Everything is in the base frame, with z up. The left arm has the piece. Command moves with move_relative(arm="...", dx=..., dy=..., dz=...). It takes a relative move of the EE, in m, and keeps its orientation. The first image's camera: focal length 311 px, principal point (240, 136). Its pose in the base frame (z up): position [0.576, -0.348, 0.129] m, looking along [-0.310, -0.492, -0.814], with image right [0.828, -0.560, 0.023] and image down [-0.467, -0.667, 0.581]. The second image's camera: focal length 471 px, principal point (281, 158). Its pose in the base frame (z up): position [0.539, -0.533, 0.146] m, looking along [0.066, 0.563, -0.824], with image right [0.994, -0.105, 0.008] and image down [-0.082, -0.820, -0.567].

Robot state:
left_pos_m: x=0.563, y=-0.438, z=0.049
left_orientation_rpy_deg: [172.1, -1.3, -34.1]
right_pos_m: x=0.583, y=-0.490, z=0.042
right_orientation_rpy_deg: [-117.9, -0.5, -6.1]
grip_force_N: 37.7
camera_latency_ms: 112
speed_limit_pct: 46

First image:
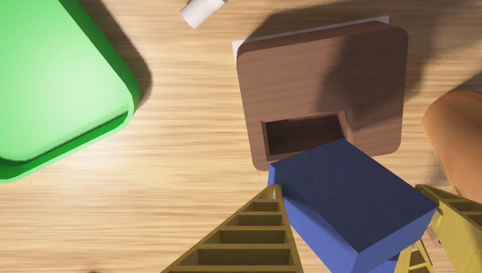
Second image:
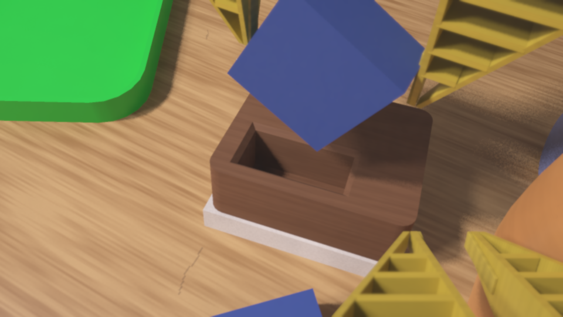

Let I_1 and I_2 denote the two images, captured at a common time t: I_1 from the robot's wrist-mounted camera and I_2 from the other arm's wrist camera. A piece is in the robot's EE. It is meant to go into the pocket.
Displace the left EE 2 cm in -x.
move_relative(arm="left", dx=-0.020, dy=0.000, dz=0.000)
